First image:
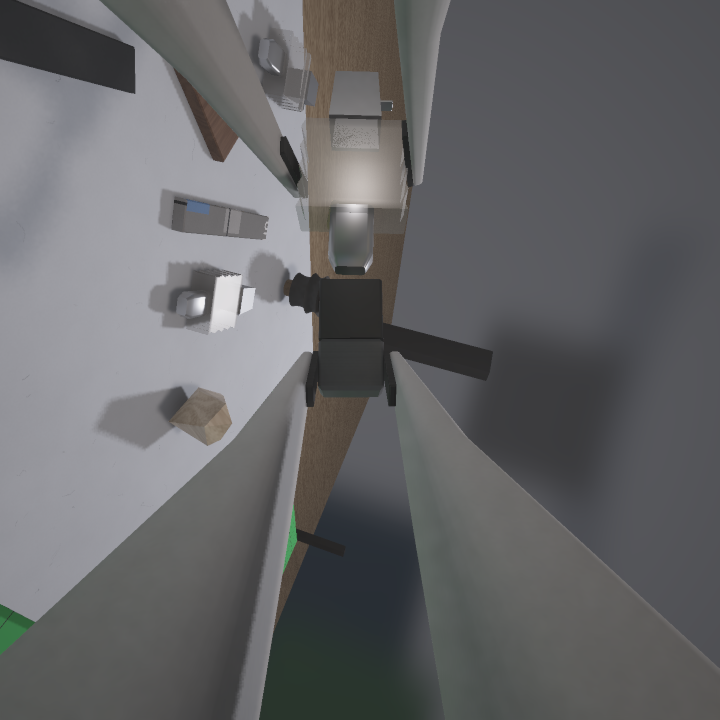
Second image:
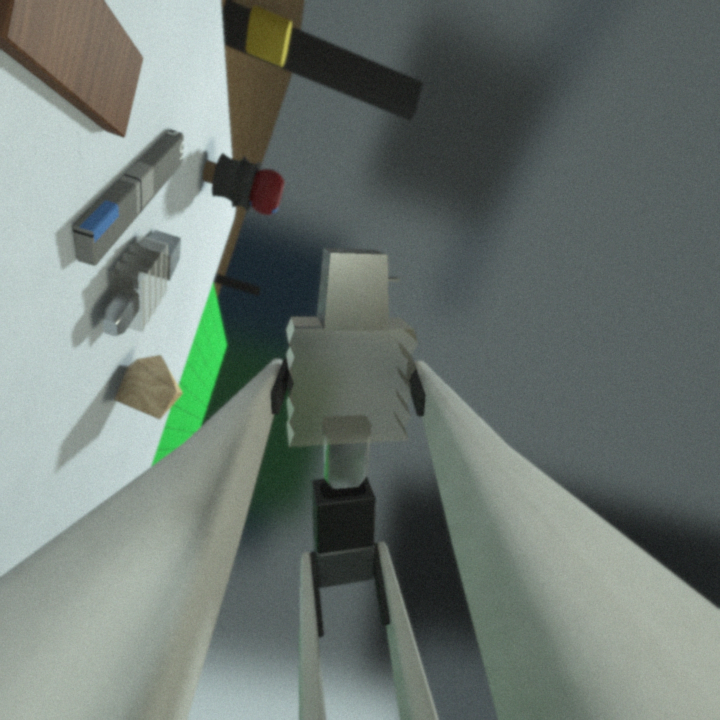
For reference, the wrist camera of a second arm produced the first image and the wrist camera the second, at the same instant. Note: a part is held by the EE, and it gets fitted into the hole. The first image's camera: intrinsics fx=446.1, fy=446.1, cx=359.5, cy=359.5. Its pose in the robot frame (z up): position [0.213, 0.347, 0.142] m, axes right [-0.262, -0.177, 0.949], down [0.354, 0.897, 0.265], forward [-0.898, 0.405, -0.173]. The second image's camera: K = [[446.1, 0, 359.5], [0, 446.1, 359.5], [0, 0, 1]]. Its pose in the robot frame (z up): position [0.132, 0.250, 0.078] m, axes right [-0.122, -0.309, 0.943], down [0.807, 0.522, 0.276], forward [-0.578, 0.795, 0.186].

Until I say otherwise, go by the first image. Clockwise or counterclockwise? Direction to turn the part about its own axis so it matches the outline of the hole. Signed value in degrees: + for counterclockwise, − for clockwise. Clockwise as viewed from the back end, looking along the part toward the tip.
1
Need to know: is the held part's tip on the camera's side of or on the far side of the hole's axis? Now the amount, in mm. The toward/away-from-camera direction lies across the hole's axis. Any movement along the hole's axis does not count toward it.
2.9 mm to the camera's side
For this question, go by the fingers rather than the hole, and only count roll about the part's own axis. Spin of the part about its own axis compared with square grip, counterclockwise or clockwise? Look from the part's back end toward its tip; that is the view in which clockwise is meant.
counterclockwise
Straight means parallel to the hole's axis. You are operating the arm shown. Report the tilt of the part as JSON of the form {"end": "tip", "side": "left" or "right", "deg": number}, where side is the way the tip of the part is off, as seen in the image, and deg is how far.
{"end": "tip", "side": "left", "deg": 2}
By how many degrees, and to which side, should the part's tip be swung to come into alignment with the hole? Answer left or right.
2 degrees, right
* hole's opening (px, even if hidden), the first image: [350, 287]
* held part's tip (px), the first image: [350, 270]
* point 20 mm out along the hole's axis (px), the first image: [350, 228]
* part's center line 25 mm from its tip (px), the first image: [352, 198]
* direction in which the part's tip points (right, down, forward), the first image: [-0.03, 0.96, -0.26]
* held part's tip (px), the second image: [344, 482]
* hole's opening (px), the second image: [343, 488]
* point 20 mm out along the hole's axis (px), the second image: [343, 430]
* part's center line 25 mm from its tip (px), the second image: [347, 406]
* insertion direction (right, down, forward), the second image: [-0.02, 0.94, 0.33]
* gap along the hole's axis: 4.2 mm
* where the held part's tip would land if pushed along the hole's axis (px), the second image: [344, 493]
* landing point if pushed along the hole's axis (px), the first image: [350, 283]
